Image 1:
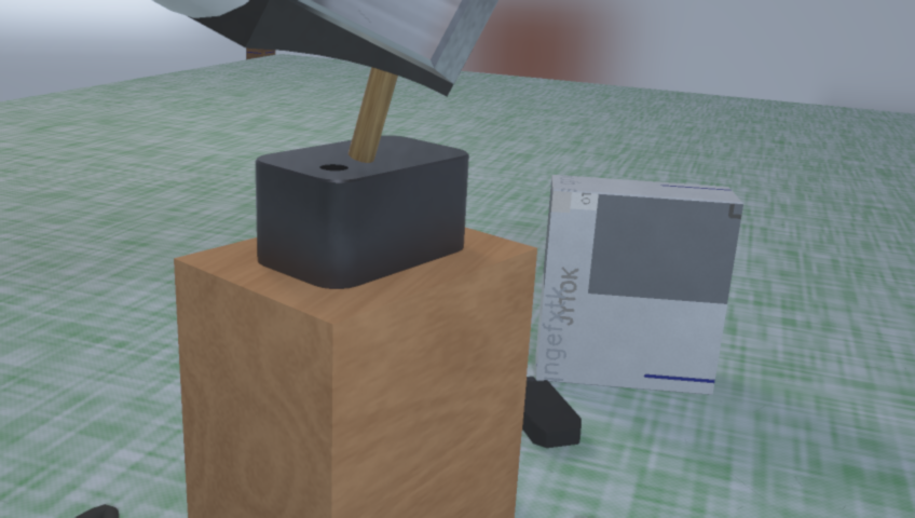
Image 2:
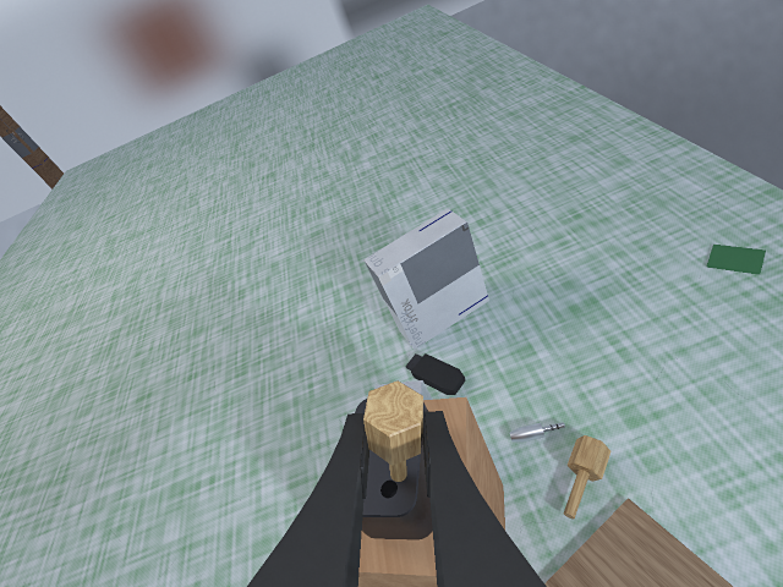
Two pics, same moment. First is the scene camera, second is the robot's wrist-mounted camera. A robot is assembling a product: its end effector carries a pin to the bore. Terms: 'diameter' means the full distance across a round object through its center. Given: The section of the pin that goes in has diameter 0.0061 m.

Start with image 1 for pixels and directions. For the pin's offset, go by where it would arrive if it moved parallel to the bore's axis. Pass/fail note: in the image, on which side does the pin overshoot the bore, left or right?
Right
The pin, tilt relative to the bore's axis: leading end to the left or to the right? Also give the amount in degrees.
Left, 13 degrees
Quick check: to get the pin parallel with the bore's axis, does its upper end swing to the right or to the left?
Left
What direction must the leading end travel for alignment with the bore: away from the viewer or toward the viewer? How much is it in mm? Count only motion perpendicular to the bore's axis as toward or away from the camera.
Toward, 0.2 mm
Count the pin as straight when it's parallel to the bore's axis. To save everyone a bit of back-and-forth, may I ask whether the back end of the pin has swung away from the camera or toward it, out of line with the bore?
Toward
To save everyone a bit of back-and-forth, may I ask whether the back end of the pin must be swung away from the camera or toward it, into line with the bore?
Away
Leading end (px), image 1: (361, 156)
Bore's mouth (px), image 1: (334, 167)
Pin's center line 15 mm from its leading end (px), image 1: (378, 95)
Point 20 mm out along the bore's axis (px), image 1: (334, 78)
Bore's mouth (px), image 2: (389, 489)
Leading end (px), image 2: (398, 473)
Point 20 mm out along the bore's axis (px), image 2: (369, 465)
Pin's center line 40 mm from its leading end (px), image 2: (394, 416)
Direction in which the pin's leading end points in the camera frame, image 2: [0.04, 0.72, 0.69]
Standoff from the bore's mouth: 2.6 mm
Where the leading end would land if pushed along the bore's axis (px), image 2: (400, 476)
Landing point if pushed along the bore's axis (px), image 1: (360, 168)
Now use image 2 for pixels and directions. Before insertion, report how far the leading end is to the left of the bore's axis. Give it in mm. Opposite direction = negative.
-4.6
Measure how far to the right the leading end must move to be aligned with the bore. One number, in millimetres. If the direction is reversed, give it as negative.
-4.6
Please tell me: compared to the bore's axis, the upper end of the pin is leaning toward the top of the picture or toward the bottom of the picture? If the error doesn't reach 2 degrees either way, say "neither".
neither
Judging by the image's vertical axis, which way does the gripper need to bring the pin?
Down
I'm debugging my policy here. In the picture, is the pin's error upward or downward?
Upward
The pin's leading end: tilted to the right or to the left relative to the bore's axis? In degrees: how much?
Left, 17 degrees
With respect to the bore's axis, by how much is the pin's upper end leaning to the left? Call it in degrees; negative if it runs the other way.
-17
